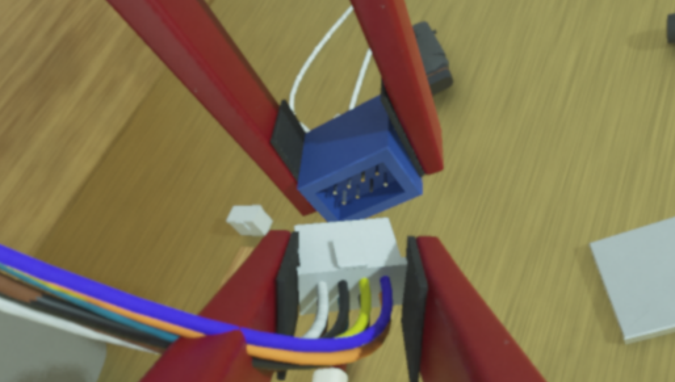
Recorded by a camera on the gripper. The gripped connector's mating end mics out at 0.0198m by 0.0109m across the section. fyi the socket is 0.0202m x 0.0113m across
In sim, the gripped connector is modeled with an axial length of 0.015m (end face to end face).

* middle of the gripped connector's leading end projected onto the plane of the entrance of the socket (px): [346, 164]
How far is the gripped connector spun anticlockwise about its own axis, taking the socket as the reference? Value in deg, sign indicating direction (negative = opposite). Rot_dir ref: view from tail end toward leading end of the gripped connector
-34
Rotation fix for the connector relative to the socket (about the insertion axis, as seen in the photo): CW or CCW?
CCW
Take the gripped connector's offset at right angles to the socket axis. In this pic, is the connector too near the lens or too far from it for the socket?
Too near
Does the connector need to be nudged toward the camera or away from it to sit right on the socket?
Away from it
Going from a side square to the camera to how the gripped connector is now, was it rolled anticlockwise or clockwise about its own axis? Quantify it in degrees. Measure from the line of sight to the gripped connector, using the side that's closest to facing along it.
clockwise, 11 degrees
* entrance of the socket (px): [359, 192]
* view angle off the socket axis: 42 degrees
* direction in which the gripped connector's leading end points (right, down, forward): [-0.15, -0.67, 0.73]
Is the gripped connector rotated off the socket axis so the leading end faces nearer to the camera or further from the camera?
further
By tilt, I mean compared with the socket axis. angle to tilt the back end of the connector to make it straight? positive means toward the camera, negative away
-6°
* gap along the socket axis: 25.5 mm
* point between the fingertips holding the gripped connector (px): [351, 276]
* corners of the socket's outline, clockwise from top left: [314, 193], [383, 161], [405, 192], [338, 220]
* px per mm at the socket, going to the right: 3.9
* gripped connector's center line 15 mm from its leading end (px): [352, 289]
